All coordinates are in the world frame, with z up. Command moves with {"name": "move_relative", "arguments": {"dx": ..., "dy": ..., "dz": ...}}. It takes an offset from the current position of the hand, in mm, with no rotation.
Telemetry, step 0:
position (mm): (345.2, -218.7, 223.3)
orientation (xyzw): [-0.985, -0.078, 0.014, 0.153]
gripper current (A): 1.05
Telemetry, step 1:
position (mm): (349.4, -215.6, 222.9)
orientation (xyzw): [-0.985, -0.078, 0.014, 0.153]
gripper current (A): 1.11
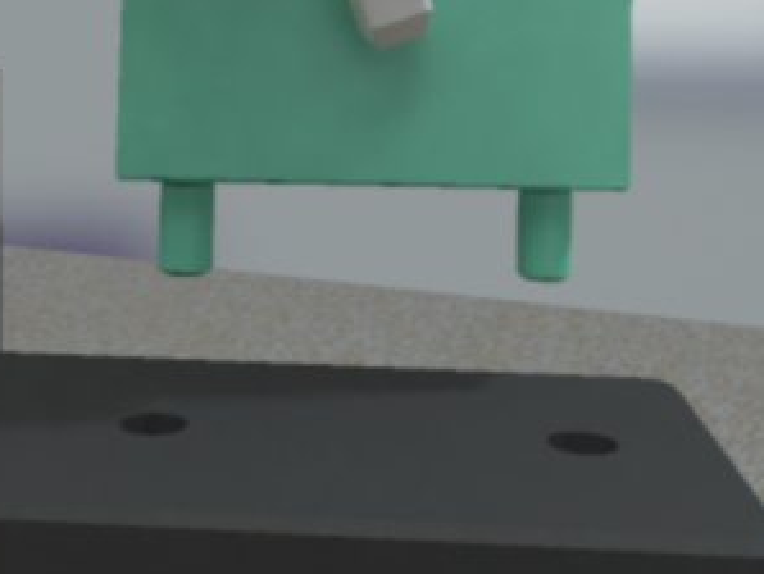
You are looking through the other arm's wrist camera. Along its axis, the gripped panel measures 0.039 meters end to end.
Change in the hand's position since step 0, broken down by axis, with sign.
(4.2, 3.1, -0.4)
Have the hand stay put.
{"name": "move_relative", "arguments": {"dx": 0.0, "dy": 0.0, "dz": 0.0}}
